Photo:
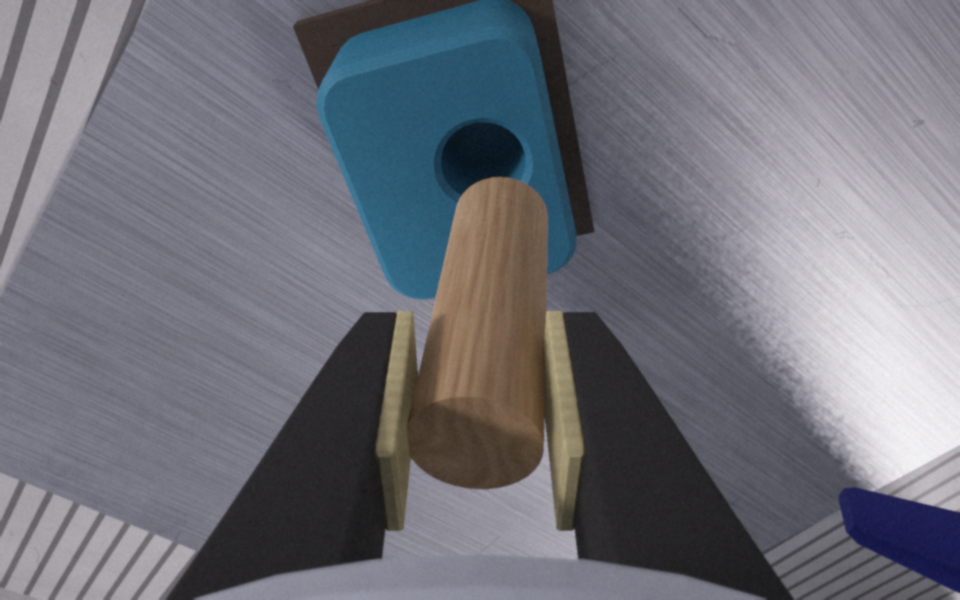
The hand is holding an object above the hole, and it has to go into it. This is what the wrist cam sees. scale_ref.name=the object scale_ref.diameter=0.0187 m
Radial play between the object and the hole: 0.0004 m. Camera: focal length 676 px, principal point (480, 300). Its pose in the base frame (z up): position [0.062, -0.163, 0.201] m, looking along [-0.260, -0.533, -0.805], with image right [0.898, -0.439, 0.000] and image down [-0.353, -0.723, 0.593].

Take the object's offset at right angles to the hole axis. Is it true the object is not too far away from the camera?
No
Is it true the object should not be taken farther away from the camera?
Yes
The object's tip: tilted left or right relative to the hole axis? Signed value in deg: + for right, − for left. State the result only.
5
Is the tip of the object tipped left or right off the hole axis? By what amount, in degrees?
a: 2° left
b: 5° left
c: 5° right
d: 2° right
c
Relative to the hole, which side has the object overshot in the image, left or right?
Right
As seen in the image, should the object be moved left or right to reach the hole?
Left
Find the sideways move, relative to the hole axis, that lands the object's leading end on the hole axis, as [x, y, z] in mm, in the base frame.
[-2.7, 2.6, 0.0]
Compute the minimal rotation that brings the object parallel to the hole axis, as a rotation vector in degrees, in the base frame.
[1, 5, 0]
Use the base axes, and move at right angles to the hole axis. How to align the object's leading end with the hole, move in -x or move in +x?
-x
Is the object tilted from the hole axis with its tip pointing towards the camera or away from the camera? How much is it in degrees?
Towards, 1°
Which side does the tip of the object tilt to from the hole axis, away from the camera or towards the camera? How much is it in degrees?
Towards, 1°
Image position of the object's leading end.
(501, 218)
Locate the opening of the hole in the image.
(483, 165)
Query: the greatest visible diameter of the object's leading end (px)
93 px
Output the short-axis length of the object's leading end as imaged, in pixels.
79 px
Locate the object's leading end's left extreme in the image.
(455, 218)
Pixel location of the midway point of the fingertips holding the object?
(480, 348)
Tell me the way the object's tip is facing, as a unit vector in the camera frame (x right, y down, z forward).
[0.09, -0.61, 0.79]
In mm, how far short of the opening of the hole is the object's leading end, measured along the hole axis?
22.1 mm
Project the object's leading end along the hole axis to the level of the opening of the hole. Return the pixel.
(498, 170)
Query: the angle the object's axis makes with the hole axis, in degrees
5°
